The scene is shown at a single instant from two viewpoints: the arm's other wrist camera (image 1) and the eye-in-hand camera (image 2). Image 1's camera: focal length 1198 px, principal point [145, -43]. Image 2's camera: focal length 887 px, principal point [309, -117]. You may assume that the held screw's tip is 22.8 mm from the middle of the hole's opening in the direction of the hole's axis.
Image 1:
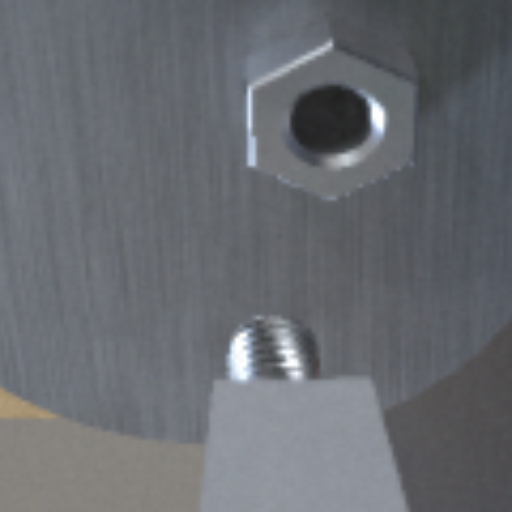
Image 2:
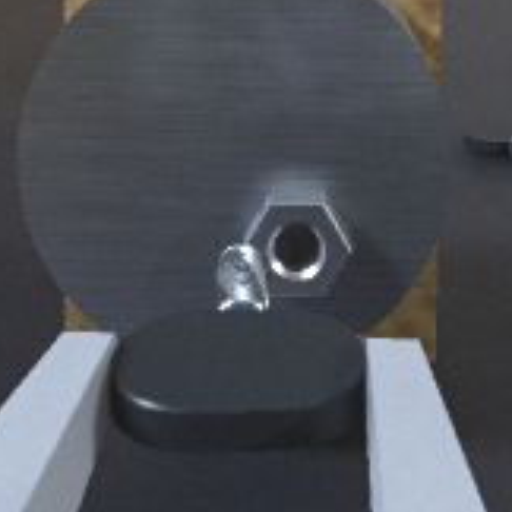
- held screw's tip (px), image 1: [272, 348]
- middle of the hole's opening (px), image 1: [332, 126]
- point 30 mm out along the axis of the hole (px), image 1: [366, 342]
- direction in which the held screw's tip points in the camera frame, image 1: [0.05, -0.38, 0.93]
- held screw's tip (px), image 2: [242, 268]
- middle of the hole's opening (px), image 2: [296, 250]
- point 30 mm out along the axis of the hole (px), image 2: [289, 342]
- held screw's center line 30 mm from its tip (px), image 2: [239, 384]
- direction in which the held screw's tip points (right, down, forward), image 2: [-0.06, -0.03, 1.00]
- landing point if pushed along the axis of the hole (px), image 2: [254, 209]
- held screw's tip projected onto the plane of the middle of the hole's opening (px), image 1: [262, 188]
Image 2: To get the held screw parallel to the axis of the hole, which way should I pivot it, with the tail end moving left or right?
left
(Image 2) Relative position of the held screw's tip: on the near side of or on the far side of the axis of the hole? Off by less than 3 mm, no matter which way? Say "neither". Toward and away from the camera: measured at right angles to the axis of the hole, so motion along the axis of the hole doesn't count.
near side
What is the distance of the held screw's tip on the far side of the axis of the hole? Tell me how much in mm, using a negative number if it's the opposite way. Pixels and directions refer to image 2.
-6
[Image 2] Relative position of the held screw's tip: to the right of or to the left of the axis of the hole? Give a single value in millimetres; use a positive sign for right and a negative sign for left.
-9
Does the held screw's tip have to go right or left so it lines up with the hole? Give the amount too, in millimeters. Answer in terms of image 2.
right, 9 mm
